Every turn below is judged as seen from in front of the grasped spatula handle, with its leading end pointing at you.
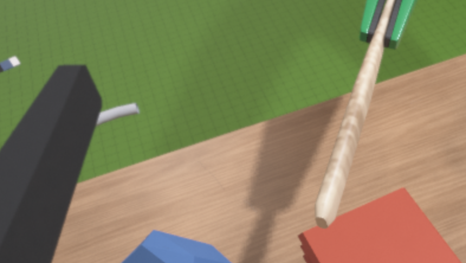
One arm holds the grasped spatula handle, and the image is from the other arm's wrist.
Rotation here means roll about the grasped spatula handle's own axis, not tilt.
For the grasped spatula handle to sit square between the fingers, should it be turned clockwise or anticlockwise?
Clockwise

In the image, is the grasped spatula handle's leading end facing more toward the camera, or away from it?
Toward
